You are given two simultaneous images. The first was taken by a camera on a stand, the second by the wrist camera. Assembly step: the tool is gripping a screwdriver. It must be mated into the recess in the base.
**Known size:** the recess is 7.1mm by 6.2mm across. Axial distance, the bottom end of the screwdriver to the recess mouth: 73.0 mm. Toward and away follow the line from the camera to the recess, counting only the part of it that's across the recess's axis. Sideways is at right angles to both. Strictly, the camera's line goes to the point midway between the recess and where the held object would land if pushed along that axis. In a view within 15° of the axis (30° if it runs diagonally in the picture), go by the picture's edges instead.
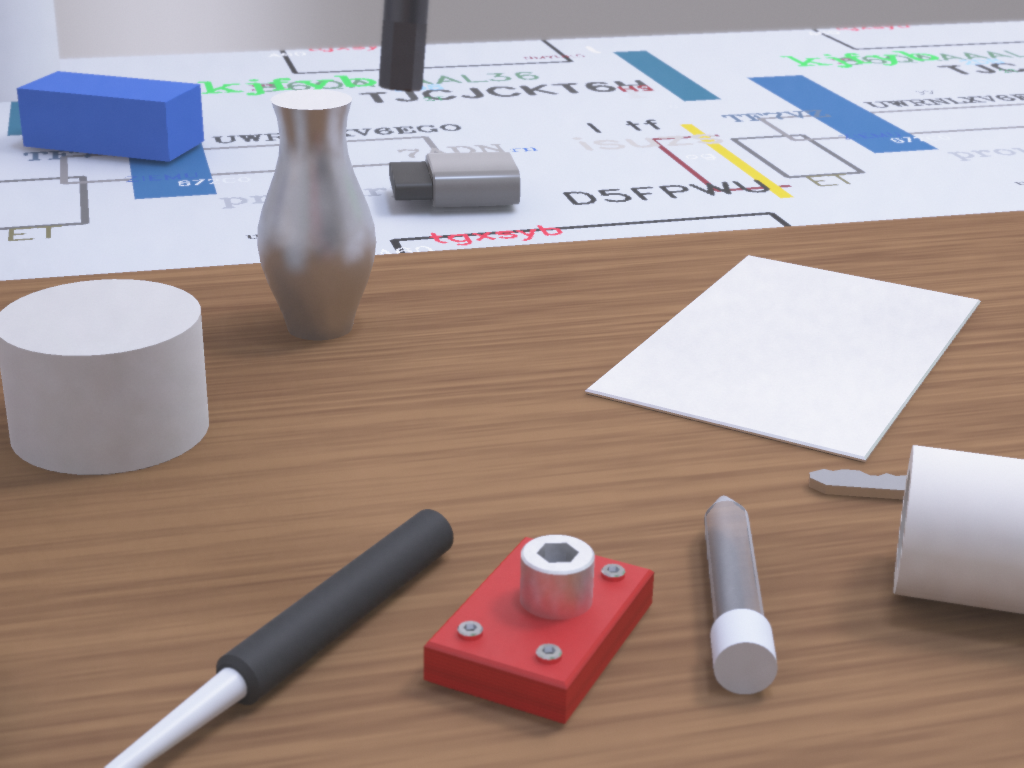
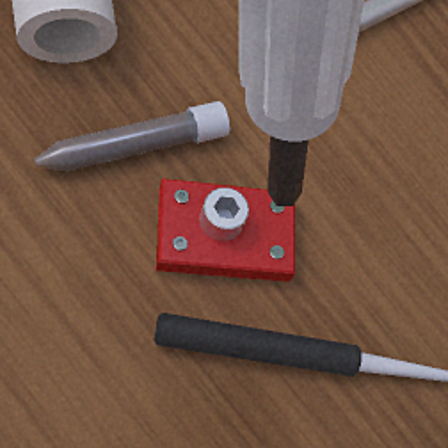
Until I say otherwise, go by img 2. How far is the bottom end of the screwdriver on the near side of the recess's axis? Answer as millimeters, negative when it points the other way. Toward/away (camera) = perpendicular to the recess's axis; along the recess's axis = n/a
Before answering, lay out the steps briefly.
Img 2: tip at [284, 193], recess at [226, 207]
Img 1: tip at [400, 89], recess at [557, 552]
Let g be the gap along the axis, d the offset away from img 2's camera, and s the offset to the right in img 2
s ≈ 10.3 mm
In img 2 it looks 6.9 mm out along the axis: 0.43 g + 0.9 d - 0.04 s = 6.9
In img 1 it looks 68.3 mm out along the axis: 0.85 g - 0.37 d - 0.37 s = 68.3
Solving: g = 73.2 mm, d = -26.8 mm
=> 26.8

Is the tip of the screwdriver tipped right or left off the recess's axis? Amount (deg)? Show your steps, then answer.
Tip at [284, 193]
50 mm back along its center line: [297, 49]
If it were straight, that would be at [357, 53]
The difference has a component of 56.6 px left
At about 6.87 px/mm, that's 56.6 / 6.87 = 8.2 mm
Its back end leans asin(8.2 / 50) = 9° that way, so its tip points right
=> Right, 9 degrees

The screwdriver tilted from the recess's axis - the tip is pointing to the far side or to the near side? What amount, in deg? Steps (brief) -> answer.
Tip at [284, 193]
50 mm back along its center line: [297, 49]
If it were straight, that would be at [357, 53]
The difference has a component of 20.8 px to the near side
At about 5.69 px/mm, that's 20.8 / 5.69 = 3.7 mm
Its back end leans asin(3.7 / 50) = 4° that way, so its tip points to the far side
=> Far side, 4 degrees
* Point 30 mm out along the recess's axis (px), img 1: [564, 386]
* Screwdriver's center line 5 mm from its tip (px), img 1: [402, 55]
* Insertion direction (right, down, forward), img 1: [-0.02, 0.91, 0.42]
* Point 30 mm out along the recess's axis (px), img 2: [247, 157]
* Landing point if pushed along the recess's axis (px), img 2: [223, 309]
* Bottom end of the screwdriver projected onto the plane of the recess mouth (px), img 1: [405, 511]
